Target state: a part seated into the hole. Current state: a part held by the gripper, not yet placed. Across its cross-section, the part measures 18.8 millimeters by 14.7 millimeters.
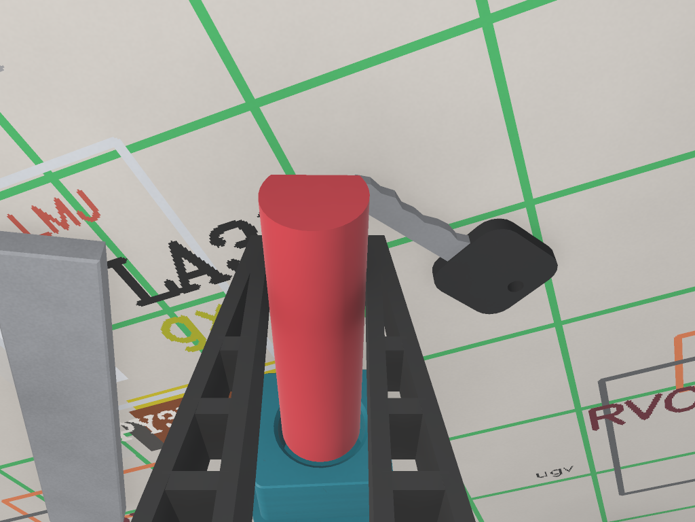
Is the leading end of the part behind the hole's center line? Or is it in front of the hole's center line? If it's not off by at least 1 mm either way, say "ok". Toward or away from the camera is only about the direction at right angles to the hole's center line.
in front
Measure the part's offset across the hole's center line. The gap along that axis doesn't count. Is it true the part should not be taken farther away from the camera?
No
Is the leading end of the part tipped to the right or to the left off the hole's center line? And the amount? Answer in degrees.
1° left
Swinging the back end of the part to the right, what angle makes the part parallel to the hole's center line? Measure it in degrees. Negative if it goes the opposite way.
-1
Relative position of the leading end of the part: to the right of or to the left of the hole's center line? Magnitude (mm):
0.1 mm left
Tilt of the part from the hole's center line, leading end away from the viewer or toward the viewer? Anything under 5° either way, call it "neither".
neither
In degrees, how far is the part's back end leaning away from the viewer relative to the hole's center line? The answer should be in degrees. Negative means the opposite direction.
1
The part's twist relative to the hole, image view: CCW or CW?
CW
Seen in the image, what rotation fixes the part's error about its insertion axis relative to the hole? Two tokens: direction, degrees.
anticlockwise 3
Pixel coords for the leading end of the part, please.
(321, 426)
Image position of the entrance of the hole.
(321, 423)
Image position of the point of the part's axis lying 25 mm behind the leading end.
(319, 362)
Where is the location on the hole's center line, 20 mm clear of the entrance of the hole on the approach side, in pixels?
(318, 375)
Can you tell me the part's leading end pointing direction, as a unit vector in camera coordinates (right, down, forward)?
[-0.01, 0.72, 0.69]
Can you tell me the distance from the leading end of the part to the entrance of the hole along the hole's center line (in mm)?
1.4
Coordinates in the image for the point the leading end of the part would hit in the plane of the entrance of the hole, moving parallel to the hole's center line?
(321, 429)
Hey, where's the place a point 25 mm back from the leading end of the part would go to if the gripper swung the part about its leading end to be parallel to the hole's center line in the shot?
(317, 364)
